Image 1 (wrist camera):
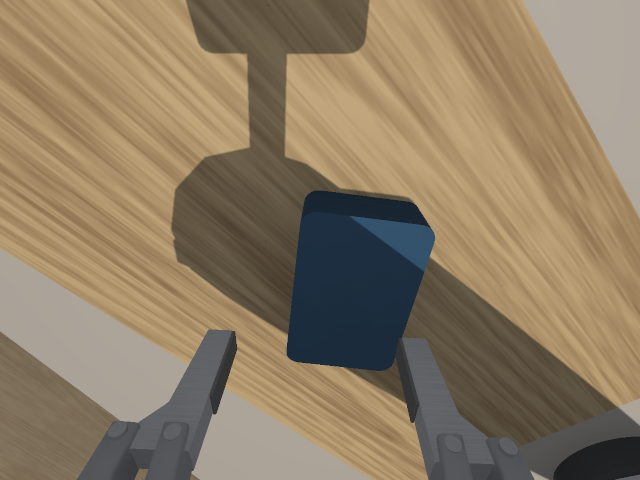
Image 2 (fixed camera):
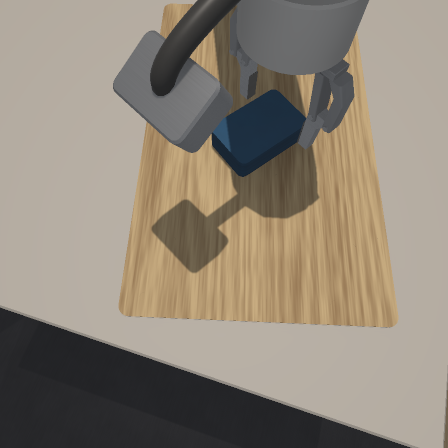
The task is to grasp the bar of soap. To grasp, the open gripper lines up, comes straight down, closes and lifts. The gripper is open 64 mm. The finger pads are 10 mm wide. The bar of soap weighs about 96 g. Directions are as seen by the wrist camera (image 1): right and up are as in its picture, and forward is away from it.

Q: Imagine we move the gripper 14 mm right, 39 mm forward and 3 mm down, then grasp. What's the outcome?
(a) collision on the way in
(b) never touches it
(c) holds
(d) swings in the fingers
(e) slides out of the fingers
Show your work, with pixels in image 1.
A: Open fingertips: (283, 321) and (406, 326)
Their height above the table: 16 mm
Way in: clear.
The fingers overlap it by 10 mm from their tips.
Width at the pads: 56 mm
Once gripped, the pads press on it about 5° from head-on.
Weight: about 96 g
Center of mass: (350, 286), 22 mm horizontally from the middle of where it's gripped
The pads can hold that.
Answer: c

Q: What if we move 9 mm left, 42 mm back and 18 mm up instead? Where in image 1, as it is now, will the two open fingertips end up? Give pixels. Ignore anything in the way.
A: (161, 321) and (398, 331)
